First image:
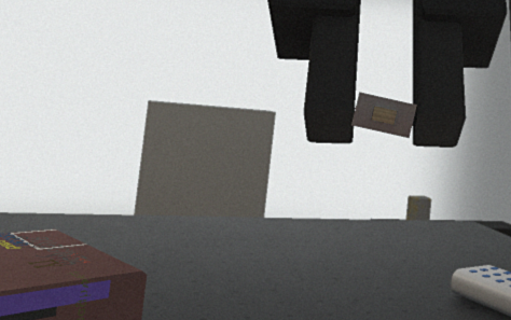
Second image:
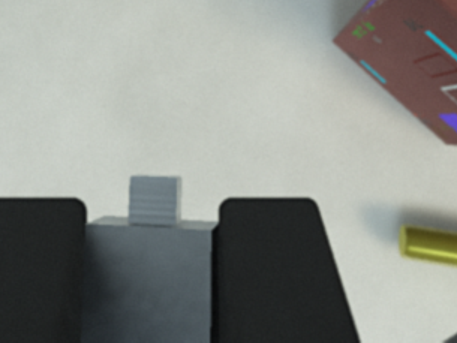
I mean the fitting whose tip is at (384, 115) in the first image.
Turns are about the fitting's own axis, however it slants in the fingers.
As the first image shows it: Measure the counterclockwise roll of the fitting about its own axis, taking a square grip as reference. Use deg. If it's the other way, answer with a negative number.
-10
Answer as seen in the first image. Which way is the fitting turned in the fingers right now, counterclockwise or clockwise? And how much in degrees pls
Clockwise, 10°
